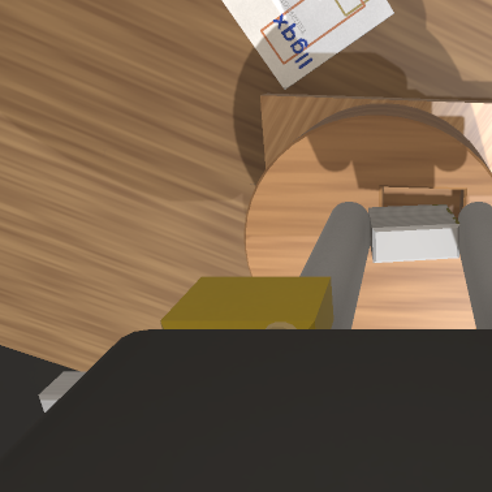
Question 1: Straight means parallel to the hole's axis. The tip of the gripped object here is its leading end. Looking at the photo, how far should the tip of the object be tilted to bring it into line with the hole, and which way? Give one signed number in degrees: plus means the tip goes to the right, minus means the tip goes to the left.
8°
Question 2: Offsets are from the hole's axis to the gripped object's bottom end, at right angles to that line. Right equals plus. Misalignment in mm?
-5.1 mm
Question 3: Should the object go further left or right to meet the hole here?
right
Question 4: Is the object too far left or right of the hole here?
left
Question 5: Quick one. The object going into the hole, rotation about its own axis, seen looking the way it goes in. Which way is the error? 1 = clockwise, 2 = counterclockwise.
2
